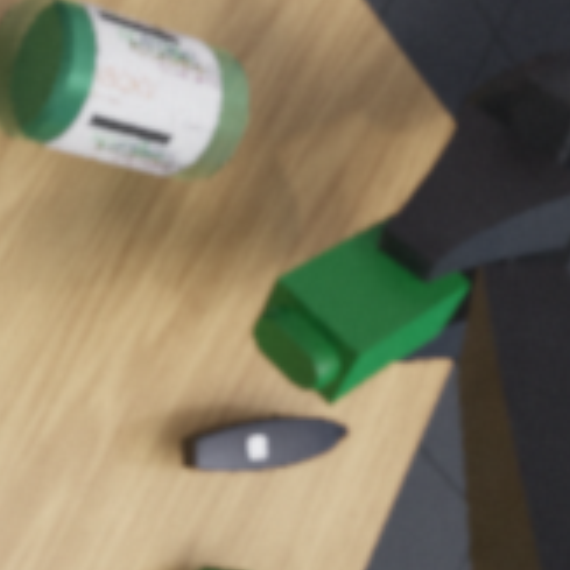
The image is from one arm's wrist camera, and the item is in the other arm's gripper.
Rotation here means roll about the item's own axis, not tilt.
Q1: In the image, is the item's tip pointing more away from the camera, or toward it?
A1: toward
